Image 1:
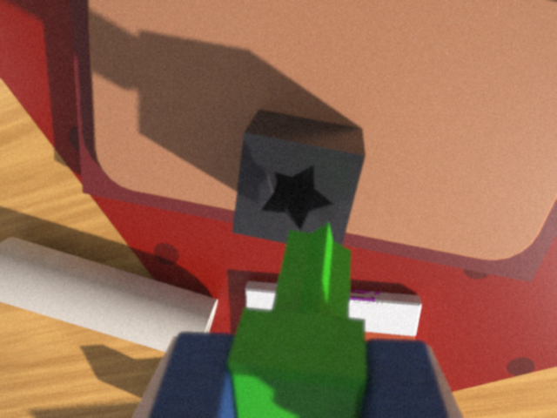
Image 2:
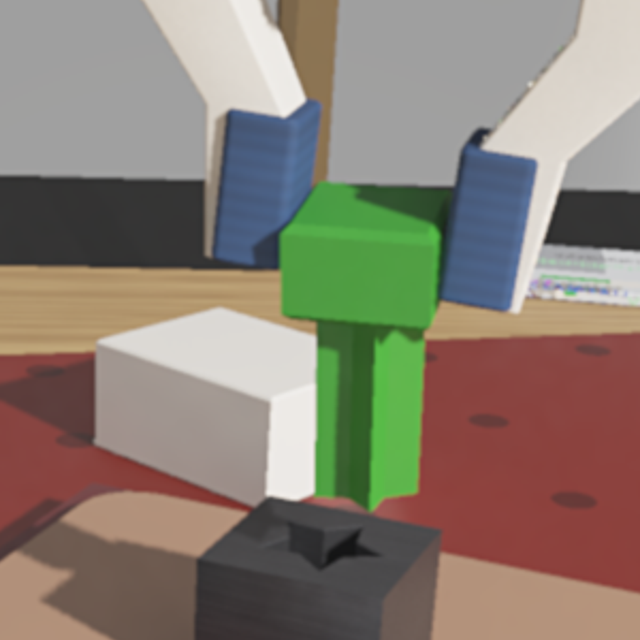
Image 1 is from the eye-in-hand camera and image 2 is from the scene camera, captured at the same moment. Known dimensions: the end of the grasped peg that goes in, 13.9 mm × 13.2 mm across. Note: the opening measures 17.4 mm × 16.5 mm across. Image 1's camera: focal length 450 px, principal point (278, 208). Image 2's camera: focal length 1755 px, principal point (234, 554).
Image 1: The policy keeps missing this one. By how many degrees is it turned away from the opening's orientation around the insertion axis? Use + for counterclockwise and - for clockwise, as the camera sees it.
9°
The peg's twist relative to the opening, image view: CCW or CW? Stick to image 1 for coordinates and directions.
CCW
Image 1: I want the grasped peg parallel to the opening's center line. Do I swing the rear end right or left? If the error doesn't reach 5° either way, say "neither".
neither
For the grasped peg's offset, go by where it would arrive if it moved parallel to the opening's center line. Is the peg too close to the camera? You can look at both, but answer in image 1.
No.
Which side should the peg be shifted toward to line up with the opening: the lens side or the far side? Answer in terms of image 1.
the lens side
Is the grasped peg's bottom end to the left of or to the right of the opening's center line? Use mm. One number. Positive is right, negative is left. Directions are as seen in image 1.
7
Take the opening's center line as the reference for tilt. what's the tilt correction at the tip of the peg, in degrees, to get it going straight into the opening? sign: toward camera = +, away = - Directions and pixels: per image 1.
-6°
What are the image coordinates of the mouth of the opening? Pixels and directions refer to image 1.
(294, 196)
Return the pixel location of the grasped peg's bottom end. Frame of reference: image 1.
(316, 247)
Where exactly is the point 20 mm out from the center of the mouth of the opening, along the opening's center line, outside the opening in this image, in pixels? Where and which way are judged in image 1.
(284, 241)
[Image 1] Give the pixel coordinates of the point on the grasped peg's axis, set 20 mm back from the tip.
(307, 318)
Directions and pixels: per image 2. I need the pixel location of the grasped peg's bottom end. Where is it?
(363, 486)
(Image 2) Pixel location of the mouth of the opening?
(322, 543)
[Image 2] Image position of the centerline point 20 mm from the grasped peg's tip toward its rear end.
(367, 349)
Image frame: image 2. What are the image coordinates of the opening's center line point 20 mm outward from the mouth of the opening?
(332, 409)
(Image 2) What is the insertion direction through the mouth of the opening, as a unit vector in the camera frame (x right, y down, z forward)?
[-0.04, 0.91, 0.41]
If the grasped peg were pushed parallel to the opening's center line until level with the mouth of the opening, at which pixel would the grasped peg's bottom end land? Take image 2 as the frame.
(356, 566)
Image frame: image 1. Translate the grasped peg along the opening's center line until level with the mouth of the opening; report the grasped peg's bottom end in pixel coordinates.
(319, 221)
